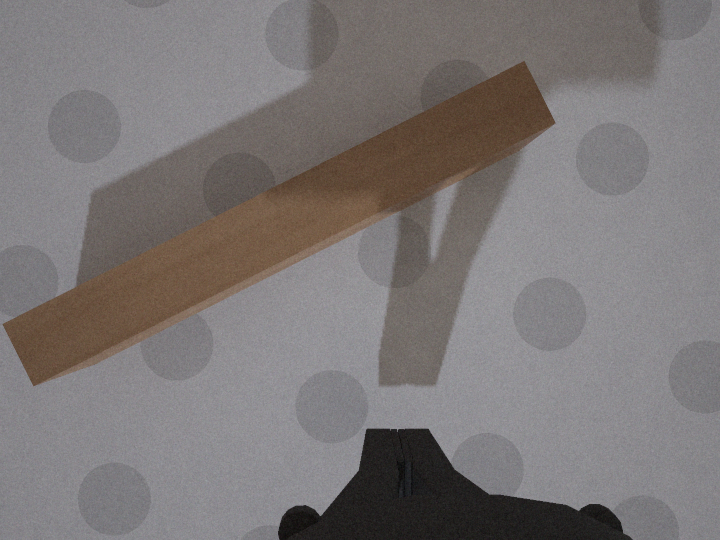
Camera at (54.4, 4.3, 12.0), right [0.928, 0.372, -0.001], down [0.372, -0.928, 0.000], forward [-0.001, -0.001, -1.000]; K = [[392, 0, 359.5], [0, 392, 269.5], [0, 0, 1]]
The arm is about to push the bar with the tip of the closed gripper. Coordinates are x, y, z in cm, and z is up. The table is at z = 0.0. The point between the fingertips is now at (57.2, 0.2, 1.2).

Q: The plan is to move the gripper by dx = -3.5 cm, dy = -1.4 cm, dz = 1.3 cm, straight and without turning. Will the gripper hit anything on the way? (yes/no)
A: no

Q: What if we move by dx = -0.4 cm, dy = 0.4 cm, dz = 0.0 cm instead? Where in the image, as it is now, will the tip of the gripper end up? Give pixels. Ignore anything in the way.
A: (391, 426)

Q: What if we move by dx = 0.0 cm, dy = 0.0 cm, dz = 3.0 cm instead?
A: (411, 514)

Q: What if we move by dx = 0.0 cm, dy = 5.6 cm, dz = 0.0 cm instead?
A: (472, 259)

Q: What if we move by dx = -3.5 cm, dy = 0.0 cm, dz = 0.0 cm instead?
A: (279, 399)
